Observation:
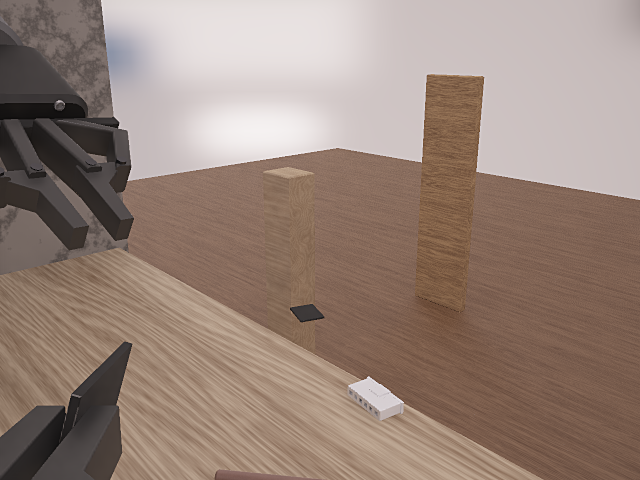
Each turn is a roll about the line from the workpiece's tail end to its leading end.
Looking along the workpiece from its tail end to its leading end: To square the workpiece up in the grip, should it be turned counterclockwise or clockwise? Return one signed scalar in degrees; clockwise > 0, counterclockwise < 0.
-17

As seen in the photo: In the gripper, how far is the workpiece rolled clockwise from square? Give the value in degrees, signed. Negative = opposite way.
17

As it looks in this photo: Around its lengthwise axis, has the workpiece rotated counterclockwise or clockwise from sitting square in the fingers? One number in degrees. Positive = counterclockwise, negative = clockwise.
-17

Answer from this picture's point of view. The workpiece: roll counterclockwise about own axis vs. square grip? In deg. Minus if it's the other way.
-17
